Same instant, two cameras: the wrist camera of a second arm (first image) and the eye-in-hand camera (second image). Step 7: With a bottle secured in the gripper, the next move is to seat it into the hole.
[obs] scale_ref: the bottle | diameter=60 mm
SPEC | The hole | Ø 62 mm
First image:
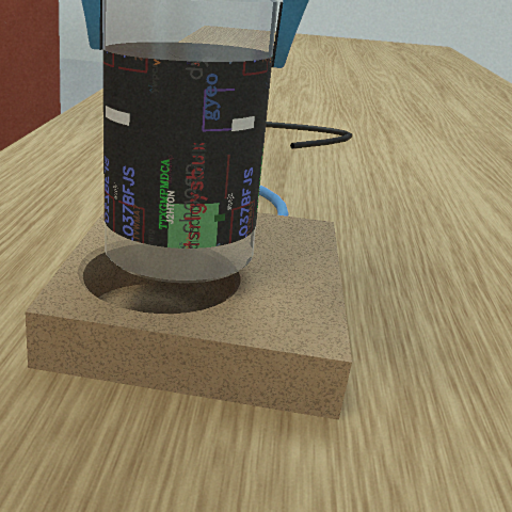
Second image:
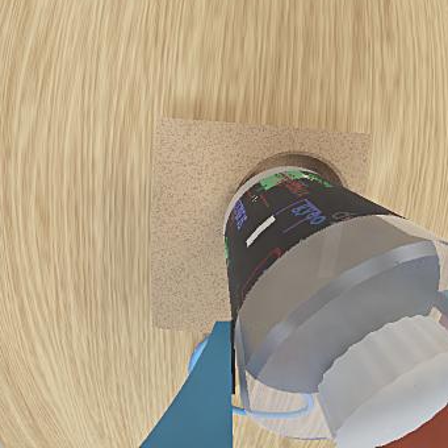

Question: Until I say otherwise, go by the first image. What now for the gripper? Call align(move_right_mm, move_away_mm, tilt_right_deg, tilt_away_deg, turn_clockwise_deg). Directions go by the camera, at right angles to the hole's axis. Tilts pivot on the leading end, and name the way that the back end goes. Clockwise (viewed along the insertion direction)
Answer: align(-7.2, -2.9, 2, -2, 0)
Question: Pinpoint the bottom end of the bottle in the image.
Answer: (178, 252)
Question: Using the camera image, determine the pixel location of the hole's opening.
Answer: (159, 271)
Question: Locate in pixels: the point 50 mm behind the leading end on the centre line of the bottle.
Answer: (184, 129)
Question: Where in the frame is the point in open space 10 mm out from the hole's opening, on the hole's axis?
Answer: (161, 249)
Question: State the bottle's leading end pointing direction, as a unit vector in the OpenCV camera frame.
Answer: [-0.04, 0.91, 0.41]
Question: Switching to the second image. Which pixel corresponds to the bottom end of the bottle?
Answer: (284, 225)
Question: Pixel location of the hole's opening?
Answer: (294, 213)
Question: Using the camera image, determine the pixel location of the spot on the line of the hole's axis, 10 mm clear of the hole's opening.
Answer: (298, 219)
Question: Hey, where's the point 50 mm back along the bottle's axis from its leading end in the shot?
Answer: (317, 273)
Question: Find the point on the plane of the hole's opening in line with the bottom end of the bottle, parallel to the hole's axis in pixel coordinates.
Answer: (280, 220)
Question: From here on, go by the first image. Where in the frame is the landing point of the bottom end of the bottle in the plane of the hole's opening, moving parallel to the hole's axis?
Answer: (177, 269)
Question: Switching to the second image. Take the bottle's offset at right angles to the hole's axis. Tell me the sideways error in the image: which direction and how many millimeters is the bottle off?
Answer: Left, 7 mm
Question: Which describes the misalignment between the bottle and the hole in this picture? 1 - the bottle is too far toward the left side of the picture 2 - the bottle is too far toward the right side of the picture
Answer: 1
